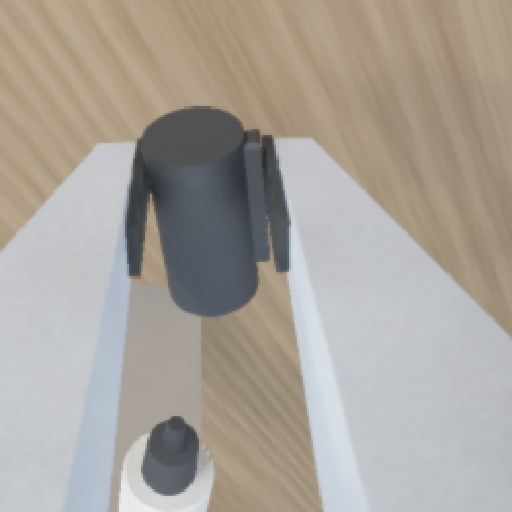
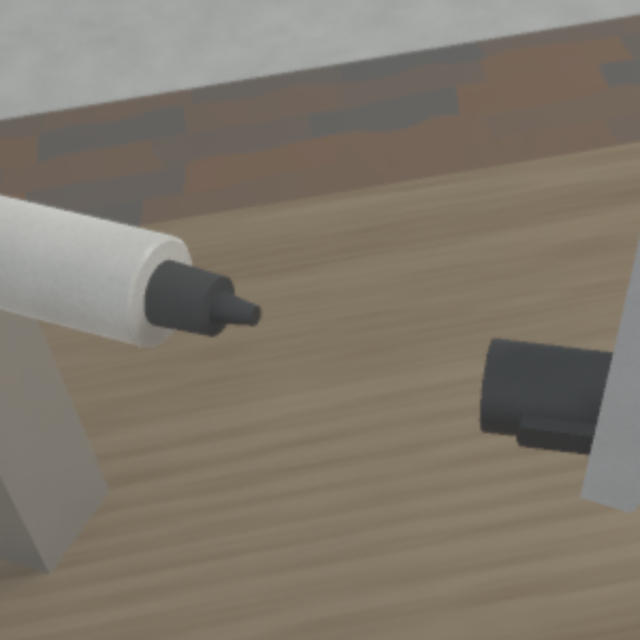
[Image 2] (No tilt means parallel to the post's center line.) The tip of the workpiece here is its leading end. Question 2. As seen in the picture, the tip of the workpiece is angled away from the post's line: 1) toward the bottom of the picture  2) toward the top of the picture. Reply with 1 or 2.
1
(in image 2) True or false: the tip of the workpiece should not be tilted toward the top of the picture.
False
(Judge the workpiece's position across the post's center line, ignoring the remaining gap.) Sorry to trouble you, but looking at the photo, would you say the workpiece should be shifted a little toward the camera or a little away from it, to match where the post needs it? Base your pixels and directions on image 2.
away
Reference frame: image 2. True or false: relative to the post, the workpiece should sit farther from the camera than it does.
True
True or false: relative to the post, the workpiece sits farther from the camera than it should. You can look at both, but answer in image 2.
False
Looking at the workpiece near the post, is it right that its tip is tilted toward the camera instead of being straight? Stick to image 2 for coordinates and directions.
Yes
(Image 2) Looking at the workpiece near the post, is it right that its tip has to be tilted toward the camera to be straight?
No
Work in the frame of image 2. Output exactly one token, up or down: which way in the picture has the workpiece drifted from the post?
down
